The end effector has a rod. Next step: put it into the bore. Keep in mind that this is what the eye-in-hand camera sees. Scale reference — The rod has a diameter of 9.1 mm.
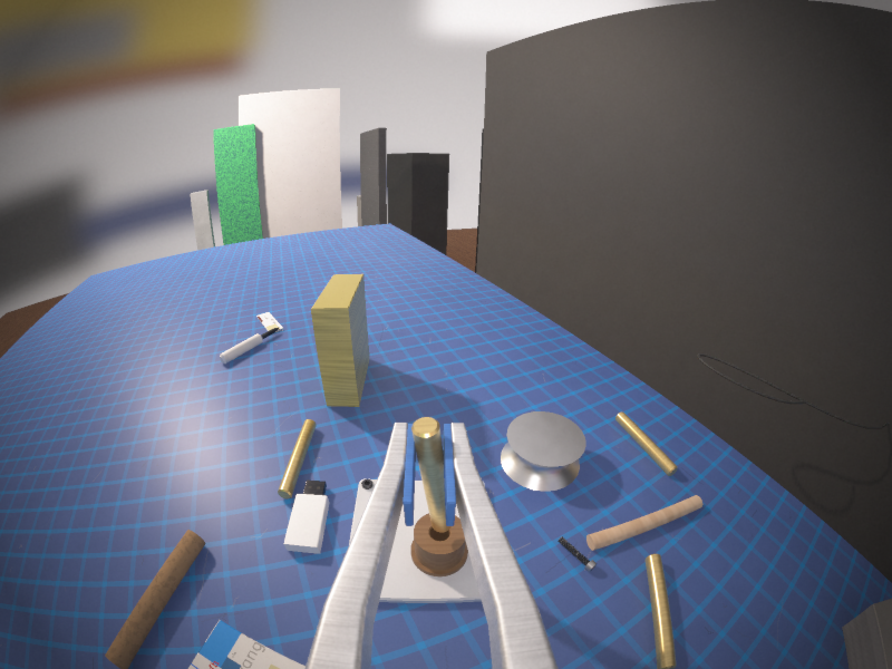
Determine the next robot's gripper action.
Tilt the rod's top 6° right and 5° farther from the camera, pivoting on its leading end. Shift the rod 0.8 mm left. Then slide it straight in.
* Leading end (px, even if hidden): (442, 524)
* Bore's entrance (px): (440, 532)
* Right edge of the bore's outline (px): (450, 532)
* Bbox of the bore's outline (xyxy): [429, 523, 450, 540]
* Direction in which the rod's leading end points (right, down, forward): [0.07, 0.84, 0.53]
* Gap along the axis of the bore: 7.3 mm
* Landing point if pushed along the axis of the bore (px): (441, 532)
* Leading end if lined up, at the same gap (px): (440, 523)
